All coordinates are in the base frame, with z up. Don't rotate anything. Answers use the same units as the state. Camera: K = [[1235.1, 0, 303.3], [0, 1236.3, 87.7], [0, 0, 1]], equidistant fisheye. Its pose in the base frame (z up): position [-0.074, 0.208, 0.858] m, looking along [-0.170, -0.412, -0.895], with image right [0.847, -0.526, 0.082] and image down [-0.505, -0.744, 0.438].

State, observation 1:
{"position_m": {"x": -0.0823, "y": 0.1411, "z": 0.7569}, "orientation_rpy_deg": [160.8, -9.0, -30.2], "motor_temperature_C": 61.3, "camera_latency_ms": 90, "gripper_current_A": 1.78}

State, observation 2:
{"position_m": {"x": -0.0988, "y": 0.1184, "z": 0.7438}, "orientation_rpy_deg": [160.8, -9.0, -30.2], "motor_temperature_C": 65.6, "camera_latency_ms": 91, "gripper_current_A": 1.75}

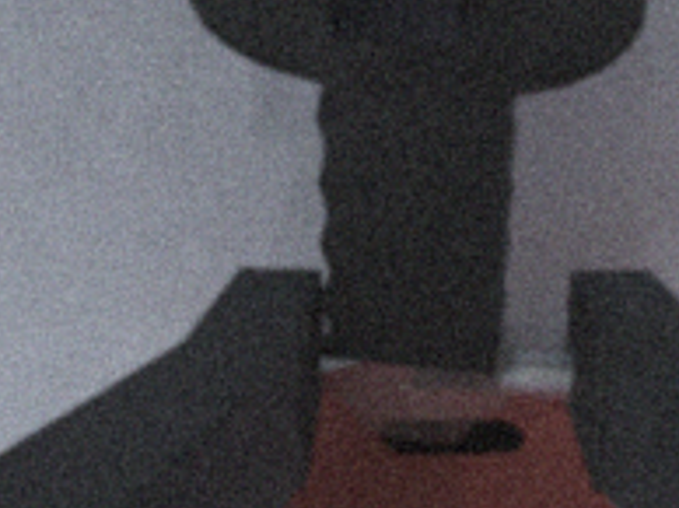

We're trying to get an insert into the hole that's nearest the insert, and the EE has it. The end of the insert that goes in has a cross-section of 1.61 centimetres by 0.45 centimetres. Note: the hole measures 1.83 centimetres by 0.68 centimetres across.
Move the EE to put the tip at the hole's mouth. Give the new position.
{"x": -0.0954, "y": 0.1148, "z": 0.7440}
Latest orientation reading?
[160.8, -9.0, -30.2]
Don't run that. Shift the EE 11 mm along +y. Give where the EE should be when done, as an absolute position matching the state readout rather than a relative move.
{"x": -0.0988, "y": 0.1294, "z": 0.7438}
